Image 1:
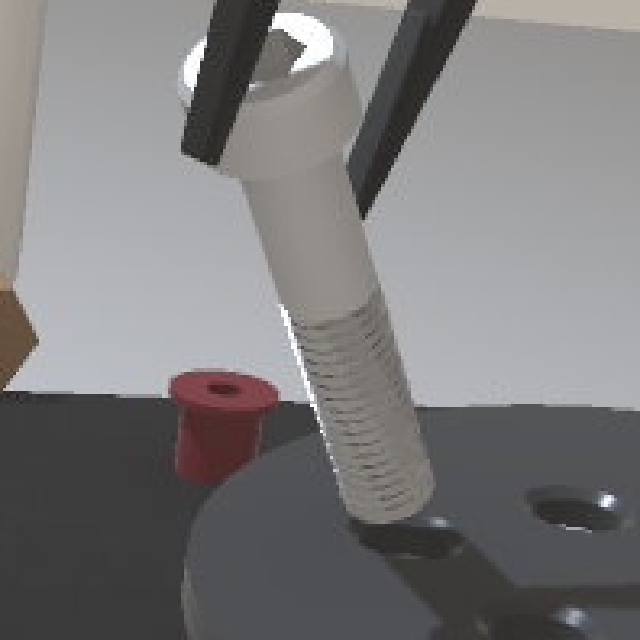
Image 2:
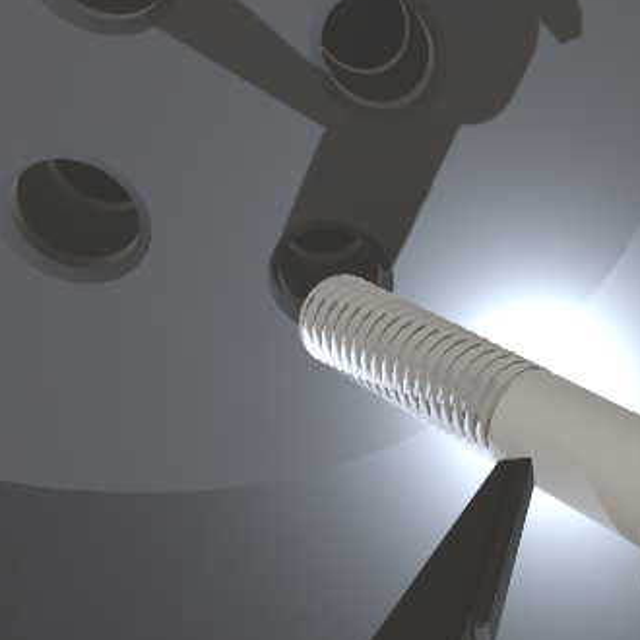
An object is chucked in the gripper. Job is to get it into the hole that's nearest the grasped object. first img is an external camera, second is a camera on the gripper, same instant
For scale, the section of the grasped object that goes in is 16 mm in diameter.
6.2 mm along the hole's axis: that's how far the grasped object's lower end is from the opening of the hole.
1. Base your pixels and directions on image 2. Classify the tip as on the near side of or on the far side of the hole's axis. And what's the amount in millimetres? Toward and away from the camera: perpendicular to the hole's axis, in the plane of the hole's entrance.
Far side, 4.6 mm
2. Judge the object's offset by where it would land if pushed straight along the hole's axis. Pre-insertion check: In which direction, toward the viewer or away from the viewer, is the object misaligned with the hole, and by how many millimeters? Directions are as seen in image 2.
Away from the viewer, 4.6 mm
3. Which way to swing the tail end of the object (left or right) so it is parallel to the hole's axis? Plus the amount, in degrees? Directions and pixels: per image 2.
Left, 30 degrees
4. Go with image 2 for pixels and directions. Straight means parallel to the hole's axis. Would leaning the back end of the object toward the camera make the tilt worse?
No
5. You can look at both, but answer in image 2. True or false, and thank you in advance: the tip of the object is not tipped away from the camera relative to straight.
True
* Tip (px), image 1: (389, 491)
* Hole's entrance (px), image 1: (406, 534)
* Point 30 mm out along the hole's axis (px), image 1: (431, 365)
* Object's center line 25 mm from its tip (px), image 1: (357, 384)
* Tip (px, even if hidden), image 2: (339, 318)
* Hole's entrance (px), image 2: (332, 279)
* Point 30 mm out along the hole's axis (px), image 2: (345, 353)
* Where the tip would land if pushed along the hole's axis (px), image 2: (336, 304)
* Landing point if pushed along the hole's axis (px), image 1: (384, 525)
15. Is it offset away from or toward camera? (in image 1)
Away
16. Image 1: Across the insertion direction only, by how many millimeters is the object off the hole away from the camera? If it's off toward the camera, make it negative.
+2.5 mm
